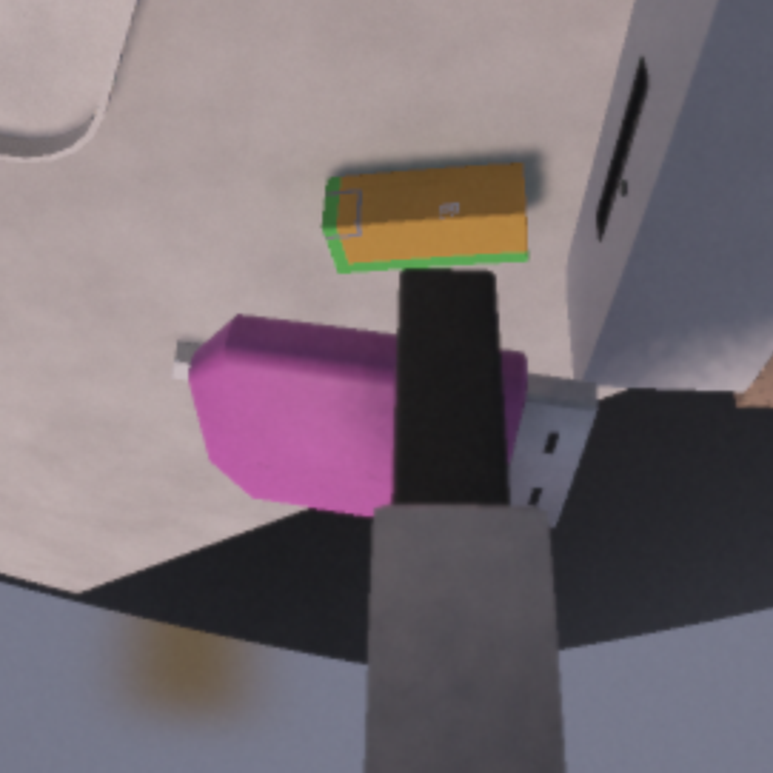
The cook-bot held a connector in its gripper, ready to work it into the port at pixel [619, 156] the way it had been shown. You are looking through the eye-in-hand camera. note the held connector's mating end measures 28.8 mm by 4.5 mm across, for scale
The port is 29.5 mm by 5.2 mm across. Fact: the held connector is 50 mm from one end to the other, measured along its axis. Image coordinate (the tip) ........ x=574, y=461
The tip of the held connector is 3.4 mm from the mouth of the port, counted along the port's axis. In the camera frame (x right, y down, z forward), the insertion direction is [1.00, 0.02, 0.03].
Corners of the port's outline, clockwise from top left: x=642, y=54, x=649, y=83, x=599, y=244, x=596, y=215
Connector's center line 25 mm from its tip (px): x=387, y=434
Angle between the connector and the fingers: 97.5°
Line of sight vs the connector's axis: 81.7°
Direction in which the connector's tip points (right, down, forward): [0.99, 0.14, -0.02]
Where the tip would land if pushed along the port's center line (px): x=599, y=462
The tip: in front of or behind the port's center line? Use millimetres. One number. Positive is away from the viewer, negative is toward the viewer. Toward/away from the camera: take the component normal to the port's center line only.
5.6
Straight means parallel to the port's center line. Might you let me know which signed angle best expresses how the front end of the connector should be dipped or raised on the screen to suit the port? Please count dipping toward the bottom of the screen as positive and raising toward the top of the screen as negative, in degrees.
-6.5°
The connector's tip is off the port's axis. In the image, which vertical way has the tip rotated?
Down
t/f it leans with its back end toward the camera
false
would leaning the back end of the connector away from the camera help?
no
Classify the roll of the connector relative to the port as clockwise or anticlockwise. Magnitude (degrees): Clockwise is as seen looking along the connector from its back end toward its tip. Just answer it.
Anticlockwise, 10.6°
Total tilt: 7.6°
